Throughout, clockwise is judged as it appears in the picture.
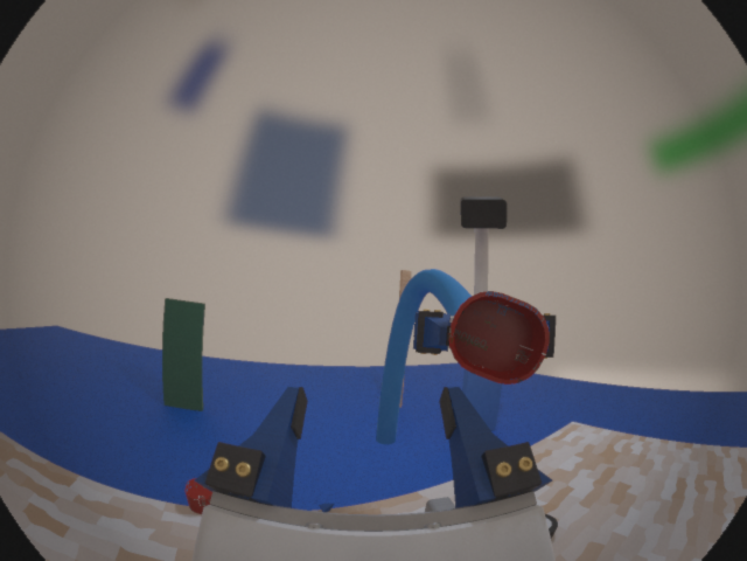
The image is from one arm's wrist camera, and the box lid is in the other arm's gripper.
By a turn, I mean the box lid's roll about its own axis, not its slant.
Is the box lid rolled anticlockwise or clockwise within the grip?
clockwise
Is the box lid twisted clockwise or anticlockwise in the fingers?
clockwise
